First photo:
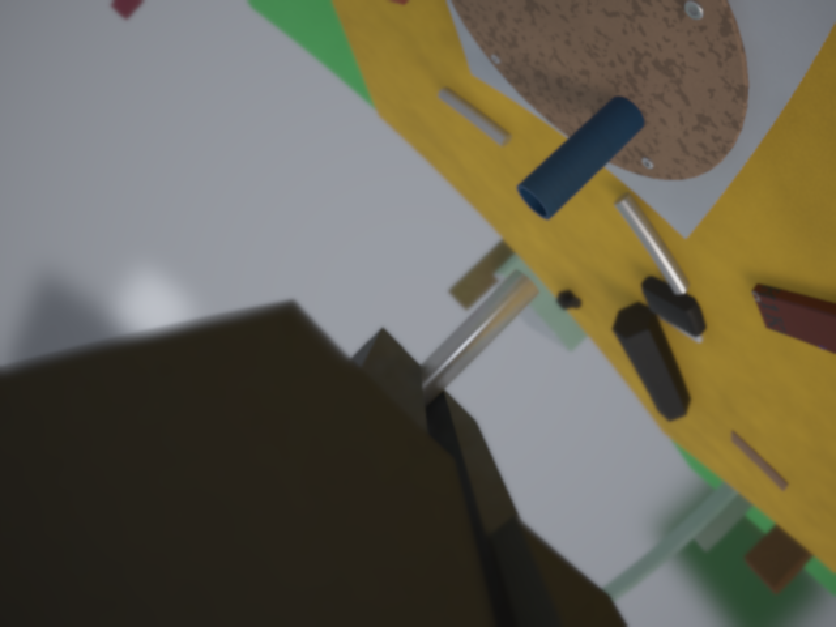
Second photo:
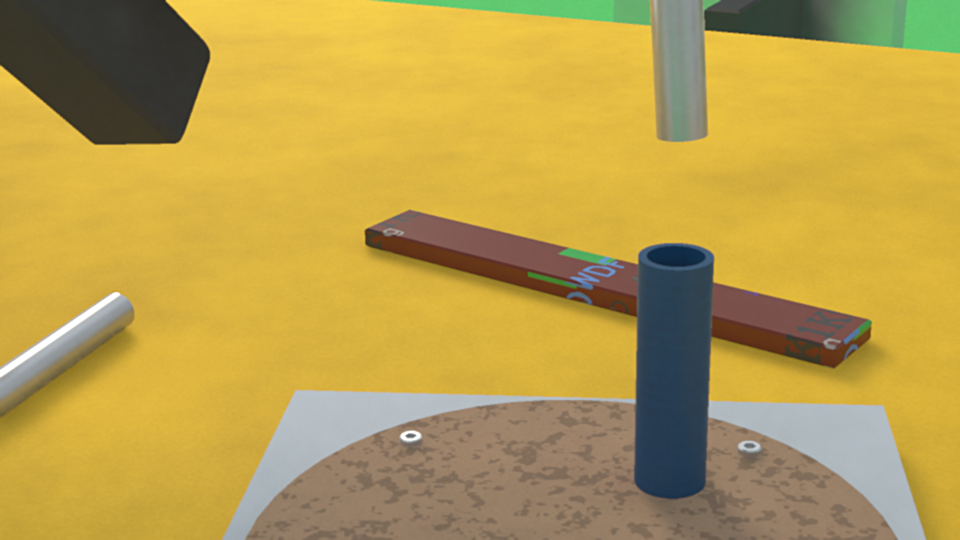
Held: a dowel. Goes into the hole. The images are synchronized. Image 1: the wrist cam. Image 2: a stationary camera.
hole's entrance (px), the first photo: (533, 202)
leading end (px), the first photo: (526, 281)
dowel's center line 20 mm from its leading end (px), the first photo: (473, 336)
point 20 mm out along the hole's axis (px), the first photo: (481, 252)
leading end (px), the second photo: (682, 135)
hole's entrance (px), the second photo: (676, 256)
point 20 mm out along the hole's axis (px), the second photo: (679, 142)
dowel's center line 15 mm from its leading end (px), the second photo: (678, 49)
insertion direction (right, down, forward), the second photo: [0.02, 0.93, 0.37]
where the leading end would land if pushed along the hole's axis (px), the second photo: (679, 227)
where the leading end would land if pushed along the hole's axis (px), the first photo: (571, 237)
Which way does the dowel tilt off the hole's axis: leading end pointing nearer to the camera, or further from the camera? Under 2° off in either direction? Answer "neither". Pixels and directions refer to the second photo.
nearer
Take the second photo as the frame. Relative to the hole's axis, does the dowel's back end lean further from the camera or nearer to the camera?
further
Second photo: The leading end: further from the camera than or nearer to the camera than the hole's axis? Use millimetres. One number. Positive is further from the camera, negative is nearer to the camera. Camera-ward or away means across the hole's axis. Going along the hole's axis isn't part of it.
+14.2
